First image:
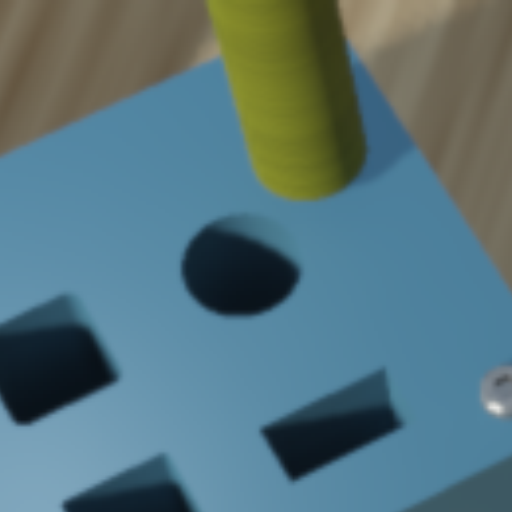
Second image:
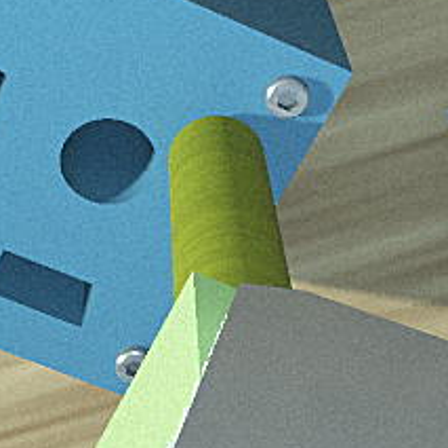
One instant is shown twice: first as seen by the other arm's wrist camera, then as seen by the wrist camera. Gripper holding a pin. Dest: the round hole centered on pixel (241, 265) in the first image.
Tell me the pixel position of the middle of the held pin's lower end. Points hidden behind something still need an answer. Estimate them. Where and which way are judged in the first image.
[311, 162]
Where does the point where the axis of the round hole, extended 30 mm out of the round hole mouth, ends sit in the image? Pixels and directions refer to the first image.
[183, 41]
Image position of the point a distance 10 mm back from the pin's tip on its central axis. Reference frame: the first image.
[293, 88]
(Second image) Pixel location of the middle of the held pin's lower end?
[215, 154]
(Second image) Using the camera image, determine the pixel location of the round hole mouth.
[108, 162]
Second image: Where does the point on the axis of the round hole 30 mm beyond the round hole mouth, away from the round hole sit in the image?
[97, 320]
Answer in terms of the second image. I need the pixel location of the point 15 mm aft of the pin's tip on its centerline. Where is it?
[223, 219]
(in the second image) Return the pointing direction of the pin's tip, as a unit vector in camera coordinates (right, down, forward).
[0.00, -0.36, 0.93]
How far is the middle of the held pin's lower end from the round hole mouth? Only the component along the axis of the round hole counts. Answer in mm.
0.5 mm
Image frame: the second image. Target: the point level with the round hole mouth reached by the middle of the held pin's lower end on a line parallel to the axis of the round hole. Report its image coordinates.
[215, 151]
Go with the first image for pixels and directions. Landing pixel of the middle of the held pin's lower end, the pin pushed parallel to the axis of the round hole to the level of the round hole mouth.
[312, 165]
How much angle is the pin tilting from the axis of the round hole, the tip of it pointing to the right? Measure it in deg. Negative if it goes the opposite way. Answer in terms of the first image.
1
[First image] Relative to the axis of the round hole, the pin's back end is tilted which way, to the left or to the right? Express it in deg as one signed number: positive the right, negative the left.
-1
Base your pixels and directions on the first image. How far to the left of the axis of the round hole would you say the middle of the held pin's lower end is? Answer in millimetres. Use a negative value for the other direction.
-8.4
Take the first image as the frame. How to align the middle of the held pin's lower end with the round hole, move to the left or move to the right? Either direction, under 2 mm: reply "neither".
left
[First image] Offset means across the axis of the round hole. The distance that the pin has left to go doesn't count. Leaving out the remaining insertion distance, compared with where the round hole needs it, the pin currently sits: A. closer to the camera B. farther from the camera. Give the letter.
B
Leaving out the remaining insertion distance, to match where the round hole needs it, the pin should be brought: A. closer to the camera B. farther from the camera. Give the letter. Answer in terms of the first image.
A
